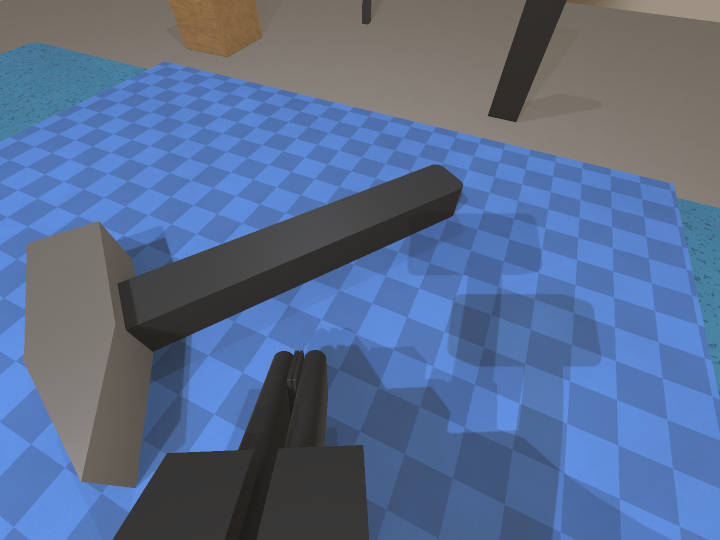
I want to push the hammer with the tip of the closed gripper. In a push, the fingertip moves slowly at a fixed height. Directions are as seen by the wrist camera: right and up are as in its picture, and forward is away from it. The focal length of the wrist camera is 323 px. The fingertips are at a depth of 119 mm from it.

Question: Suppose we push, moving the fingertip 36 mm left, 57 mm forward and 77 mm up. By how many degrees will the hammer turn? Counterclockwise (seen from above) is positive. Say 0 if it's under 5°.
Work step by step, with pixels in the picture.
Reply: The push goes from (301, 378) to (253, 202).
In the picture, it goes mostly up.
The center of mass is at (118, 313). Projected to the push's height, it's at (112, 307).
The push's line passes right of the center of mass.
Pushing up, right of the center of mass, turns it counterclockwise.
Answer: 36
